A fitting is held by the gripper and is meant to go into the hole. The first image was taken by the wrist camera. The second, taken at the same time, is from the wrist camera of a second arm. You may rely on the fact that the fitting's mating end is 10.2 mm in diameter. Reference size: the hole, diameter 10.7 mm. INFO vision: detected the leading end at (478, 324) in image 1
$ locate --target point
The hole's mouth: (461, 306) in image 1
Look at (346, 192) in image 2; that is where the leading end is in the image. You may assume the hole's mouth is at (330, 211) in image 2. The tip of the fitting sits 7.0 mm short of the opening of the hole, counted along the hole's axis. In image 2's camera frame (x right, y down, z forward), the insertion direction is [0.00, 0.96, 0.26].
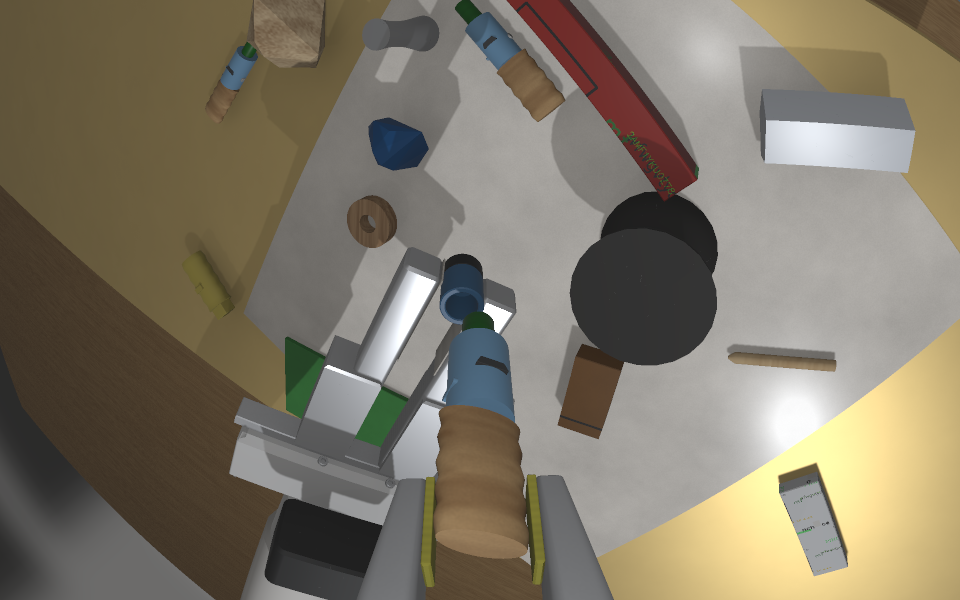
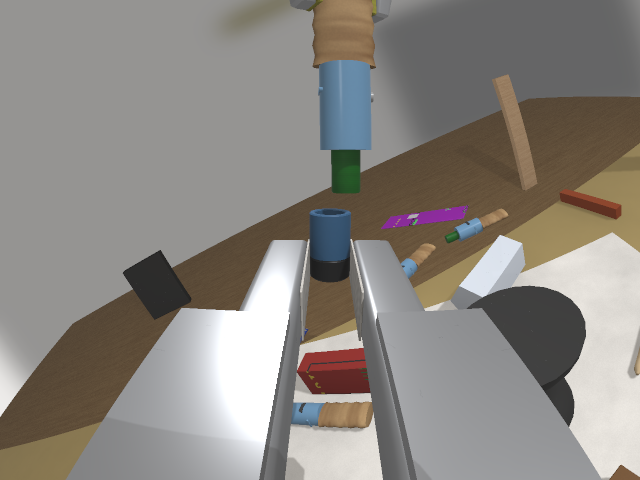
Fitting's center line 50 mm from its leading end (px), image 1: (480, 438)
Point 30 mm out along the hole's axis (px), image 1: (460, 365)
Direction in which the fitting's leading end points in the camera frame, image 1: [-0.01, -0.53, 0.85]
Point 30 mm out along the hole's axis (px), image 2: (330, 126)
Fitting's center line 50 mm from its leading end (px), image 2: (344, 52)
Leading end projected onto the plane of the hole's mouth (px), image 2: (345, 211)
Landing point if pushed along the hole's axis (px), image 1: (477, 311)
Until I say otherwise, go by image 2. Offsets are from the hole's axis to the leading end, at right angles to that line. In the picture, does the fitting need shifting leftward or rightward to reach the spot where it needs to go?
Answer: It needs shifting leftward.
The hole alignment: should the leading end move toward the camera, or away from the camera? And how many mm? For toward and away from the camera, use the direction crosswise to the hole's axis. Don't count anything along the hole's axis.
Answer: Toward, 1 mm
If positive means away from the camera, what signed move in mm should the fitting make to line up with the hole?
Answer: -1 mm
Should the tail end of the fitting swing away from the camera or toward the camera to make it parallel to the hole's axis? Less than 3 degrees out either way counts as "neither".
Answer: neither
